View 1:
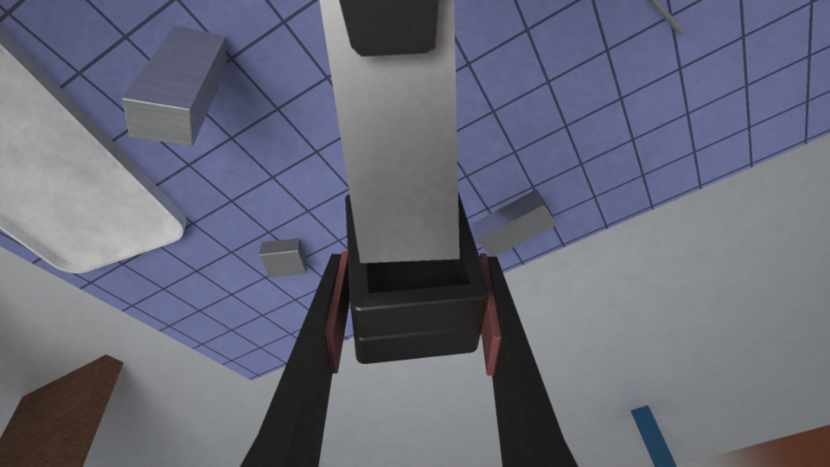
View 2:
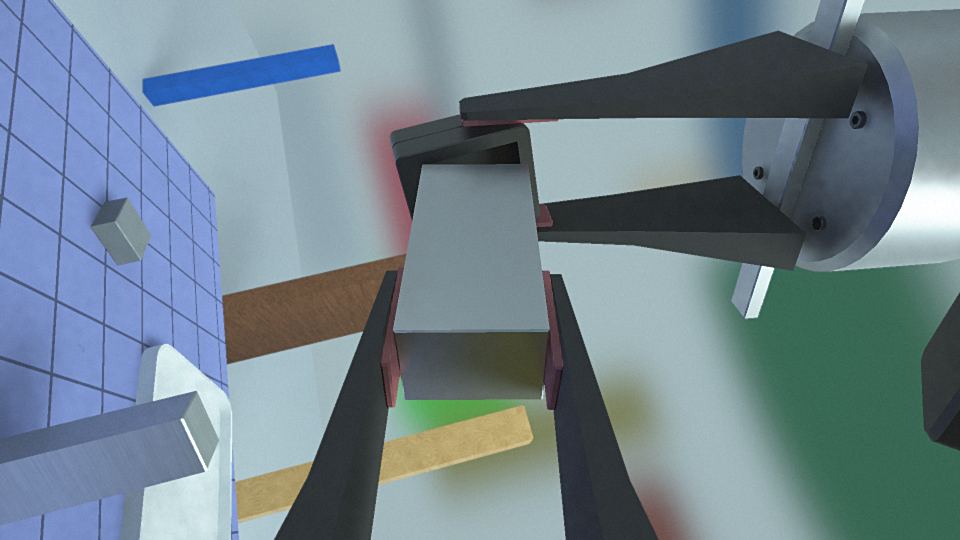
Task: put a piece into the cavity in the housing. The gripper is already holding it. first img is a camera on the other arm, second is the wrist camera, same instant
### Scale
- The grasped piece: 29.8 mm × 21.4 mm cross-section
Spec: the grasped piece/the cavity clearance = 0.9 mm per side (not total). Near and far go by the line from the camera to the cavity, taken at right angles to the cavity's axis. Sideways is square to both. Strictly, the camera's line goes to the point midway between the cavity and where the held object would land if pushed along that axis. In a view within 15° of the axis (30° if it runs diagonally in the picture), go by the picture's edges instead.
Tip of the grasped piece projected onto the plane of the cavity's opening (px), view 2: (472, 190)
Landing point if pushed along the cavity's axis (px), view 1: (411, 239)
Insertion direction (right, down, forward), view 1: [-0.04, 0.72, 0.70]
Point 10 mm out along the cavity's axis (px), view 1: (412, 209)
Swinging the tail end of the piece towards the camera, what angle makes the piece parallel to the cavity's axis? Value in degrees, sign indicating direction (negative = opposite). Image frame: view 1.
12.7
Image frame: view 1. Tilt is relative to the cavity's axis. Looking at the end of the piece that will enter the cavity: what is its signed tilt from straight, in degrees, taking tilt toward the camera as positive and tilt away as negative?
12.7°
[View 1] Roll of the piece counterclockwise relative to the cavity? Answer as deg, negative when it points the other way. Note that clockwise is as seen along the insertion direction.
-9.0
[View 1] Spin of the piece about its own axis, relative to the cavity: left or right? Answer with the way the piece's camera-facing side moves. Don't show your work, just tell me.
Left
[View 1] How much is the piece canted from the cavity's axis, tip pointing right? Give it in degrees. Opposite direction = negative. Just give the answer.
5.8
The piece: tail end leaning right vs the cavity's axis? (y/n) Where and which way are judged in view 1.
No
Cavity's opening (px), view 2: (472, 190)
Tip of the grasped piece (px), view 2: (475, 196)
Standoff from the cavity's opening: 4.4 mm
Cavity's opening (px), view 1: (411, 239)
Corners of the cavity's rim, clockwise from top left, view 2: (411, 168), (517, 141), (527, 210), (430, 236)
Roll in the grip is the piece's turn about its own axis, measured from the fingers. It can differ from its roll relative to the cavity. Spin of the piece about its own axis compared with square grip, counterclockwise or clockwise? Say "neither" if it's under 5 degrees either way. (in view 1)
neither
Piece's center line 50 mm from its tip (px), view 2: (473, 314)
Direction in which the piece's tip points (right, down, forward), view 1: [0.06, 0.85, 0.52]
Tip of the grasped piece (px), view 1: (411, 226)
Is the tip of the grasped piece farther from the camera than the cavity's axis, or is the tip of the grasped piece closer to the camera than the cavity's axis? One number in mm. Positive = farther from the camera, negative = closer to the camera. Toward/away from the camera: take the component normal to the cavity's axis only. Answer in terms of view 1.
-0.1
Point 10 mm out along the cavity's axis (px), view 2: (479, 204)
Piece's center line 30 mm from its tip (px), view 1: (401, 103)
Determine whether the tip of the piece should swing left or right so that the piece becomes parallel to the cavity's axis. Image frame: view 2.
Left
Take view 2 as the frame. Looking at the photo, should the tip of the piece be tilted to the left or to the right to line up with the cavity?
To the left.
